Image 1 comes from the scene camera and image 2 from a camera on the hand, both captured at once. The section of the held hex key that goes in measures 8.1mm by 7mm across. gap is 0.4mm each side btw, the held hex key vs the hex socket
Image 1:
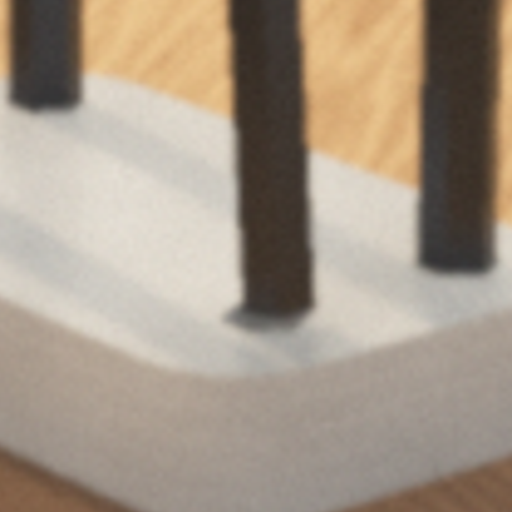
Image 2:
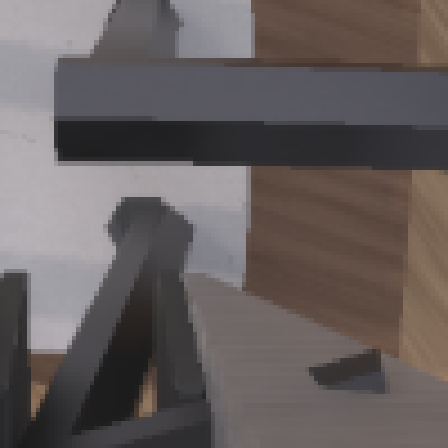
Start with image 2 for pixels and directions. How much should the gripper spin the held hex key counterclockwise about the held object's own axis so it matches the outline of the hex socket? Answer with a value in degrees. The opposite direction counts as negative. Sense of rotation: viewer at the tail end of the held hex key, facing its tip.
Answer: -20
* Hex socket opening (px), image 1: (264, 317)
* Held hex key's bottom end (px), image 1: (279, 308)
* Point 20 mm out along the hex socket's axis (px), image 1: (267, 113)
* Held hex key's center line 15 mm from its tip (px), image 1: (271, 152)
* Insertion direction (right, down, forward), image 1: [-0.02, 0.97, 0.25]
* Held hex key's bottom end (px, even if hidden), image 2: (162, 235)
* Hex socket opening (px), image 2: (141, 228)
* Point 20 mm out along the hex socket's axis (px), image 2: (134, 277)
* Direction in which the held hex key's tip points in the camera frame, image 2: [0.16, -0.31, 0.94]
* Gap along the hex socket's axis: 1.7 mm
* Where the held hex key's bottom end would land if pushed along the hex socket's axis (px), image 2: (163, 231)
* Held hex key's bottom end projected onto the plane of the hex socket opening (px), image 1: (278, 325)
